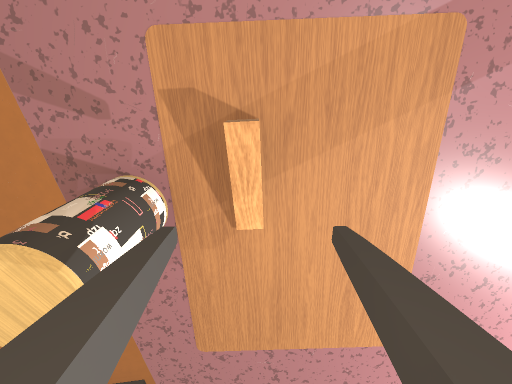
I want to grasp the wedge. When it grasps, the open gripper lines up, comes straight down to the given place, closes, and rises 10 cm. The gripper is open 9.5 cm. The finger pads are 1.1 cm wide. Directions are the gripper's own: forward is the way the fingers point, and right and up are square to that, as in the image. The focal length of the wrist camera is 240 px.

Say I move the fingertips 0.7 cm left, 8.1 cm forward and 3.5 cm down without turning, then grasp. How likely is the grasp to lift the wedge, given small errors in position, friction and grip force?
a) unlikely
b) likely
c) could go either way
c

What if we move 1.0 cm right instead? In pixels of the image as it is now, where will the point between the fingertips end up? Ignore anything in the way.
(271, 233)

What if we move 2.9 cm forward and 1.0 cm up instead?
(254, 200)

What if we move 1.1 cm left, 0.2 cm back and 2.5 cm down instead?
(238, 268)

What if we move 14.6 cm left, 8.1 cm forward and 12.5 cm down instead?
(122, 297)

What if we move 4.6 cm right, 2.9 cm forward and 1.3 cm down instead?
(316, 229)

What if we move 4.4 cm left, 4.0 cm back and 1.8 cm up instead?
(153, 243)

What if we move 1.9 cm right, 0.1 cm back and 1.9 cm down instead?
(283, 260)

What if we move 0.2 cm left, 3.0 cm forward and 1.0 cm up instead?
(252, 200)
